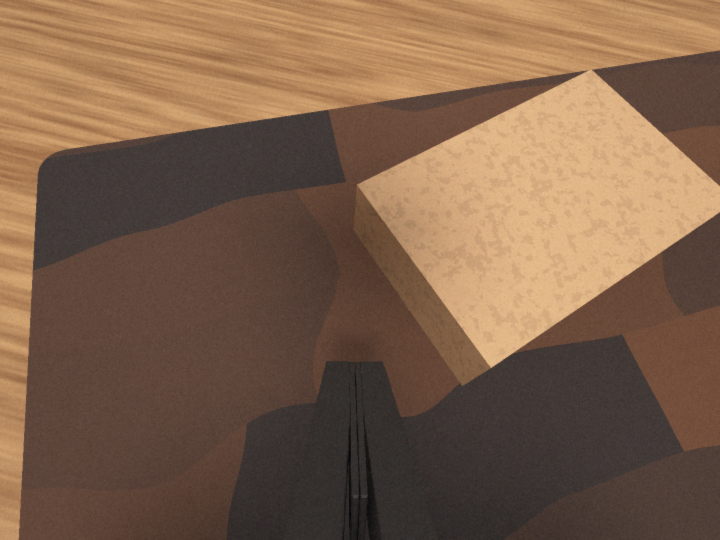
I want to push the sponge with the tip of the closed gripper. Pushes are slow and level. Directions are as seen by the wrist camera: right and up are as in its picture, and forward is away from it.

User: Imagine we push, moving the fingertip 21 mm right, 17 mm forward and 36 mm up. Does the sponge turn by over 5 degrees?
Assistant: Yes

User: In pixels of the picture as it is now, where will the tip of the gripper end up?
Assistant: (427, 240)

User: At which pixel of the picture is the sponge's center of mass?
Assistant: (531, 216)
